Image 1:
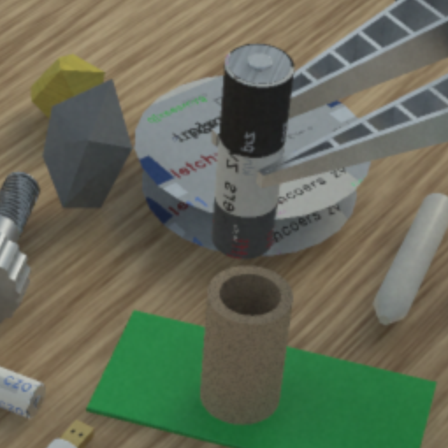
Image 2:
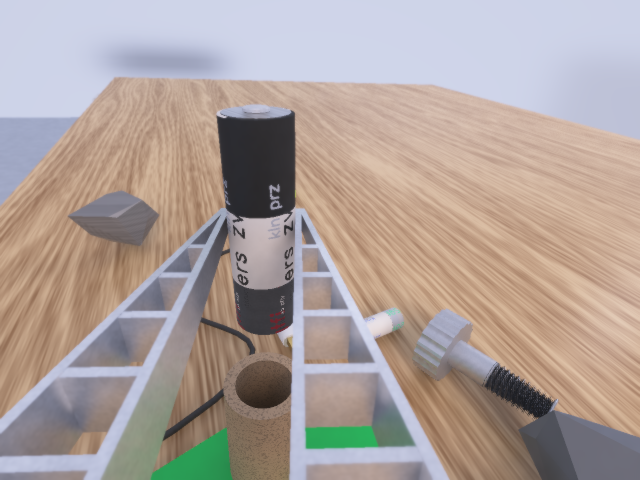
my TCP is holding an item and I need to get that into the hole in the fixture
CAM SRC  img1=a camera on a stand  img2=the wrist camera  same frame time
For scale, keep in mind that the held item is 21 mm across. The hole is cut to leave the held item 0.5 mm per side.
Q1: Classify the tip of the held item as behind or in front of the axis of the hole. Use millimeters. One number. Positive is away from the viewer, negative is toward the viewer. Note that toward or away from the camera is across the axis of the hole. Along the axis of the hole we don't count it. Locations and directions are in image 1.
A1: -3.7

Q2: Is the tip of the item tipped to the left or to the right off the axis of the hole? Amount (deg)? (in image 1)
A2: 0°

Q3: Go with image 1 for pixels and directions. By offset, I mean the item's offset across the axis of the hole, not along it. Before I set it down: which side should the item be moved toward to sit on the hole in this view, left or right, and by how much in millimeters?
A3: Right, 4.7 millimeters

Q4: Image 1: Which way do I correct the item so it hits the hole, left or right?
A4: right

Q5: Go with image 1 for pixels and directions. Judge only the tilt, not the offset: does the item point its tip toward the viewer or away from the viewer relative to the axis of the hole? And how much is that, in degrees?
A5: 3° away

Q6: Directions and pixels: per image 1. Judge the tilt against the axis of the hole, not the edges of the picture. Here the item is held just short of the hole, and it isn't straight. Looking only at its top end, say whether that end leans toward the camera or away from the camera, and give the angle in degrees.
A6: Toward the camera, 3°
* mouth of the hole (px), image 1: [250, 294]
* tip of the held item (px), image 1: [242, 238]
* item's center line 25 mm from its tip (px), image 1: [247, 181]
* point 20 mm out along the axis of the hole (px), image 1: [254, 251]
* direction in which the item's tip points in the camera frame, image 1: [-0.04, 0.60, 0.80]
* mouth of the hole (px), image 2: [264, 382]
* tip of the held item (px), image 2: [266, 315]
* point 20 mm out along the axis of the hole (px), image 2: [264, 344]
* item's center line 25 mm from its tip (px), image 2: [263, 255]
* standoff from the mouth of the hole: 28.3 mm
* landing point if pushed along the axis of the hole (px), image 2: [266, 370]
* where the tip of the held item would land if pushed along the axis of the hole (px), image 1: [236, 300]
